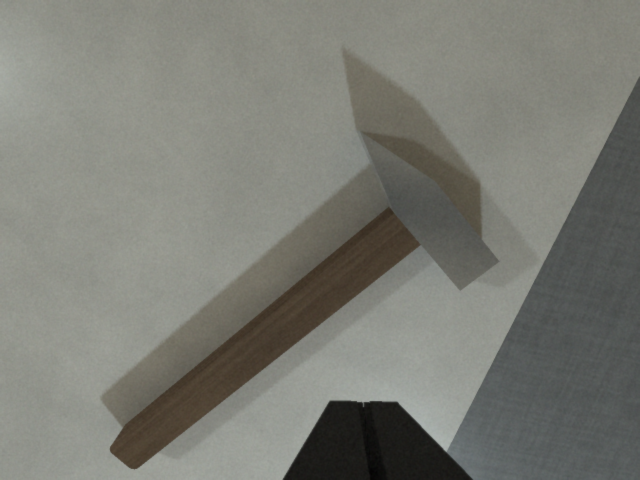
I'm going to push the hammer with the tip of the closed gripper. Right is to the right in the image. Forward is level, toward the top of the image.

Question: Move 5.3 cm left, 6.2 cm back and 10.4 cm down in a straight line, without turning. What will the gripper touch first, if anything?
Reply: The hammer
